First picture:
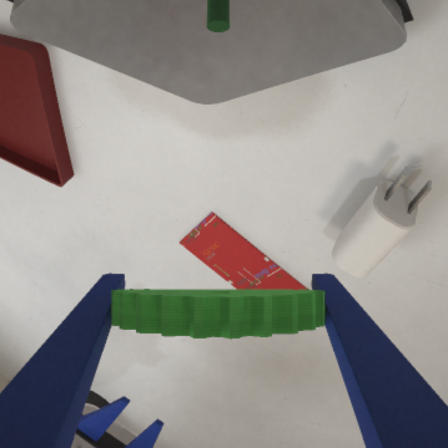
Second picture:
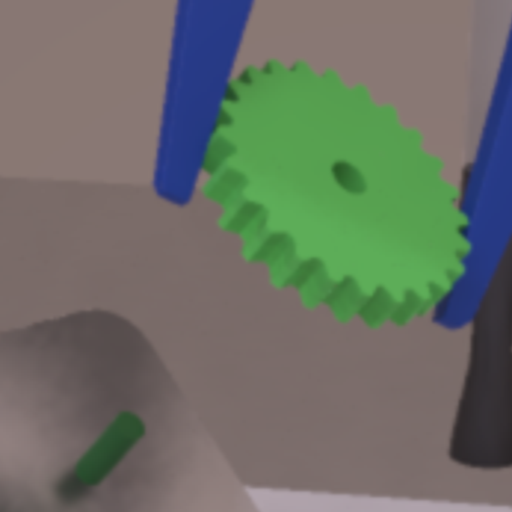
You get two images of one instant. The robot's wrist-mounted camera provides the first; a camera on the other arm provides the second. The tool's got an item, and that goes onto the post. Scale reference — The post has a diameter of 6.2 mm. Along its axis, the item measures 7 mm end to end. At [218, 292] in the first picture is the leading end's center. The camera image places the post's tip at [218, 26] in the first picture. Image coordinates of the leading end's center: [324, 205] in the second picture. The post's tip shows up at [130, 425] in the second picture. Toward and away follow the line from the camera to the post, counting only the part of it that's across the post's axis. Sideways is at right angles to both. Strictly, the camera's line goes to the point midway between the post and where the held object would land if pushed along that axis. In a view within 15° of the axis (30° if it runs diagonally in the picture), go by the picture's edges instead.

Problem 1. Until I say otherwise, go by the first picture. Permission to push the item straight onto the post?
Yes. It's lined up and straight, so guide it straight on.

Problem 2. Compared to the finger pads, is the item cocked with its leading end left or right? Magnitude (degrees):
Right, 0.1 degrees

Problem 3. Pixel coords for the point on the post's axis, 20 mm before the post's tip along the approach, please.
[218, 95]

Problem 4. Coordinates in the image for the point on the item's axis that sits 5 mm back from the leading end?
[218, 314]

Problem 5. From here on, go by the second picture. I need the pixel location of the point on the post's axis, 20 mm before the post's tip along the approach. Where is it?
[181, 366]

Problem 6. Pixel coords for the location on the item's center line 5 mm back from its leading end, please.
[341, 187]

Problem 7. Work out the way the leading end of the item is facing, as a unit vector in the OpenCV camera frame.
[-0.56, 0.48, 0.67]

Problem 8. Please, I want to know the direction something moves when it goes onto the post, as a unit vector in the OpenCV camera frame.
[-0.56, 0.48, 0.67]

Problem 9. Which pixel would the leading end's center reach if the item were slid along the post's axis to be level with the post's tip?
[131, 425]

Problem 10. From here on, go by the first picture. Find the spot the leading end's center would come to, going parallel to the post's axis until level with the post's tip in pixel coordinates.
[218, 26]

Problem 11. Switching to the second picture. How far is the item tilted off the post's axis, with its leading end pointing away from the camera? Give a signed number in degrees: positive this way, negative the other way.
0.0
